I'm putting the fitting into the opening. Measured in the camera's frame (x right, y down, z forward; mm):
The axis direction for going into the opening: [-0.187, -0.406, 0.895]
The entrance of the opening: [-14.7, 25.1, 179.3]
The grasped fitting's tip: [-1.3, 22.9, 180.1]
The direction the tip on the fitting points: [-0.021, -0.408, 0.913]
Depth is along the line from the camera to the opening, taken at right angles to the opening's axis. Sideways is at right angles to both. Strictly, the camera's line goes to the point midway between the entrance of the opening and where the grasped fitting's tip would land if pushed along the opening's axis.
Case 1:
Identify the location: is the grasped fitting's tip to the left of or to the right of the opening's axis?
right
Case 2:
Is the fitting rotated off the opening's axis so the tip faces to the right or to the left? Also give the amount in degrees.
right, 9 degrees
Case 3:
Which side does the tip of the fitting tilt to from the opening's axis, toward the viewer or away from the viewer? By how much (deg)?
away, 2 degrees
